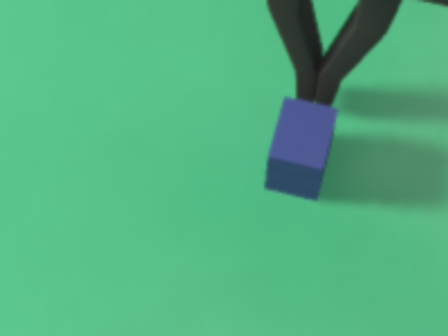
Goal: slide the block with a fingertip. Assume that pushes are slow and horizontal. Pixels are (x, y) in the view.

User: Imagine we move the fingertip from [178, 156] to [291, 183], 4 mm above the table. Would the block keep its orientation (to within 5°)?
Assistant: No.
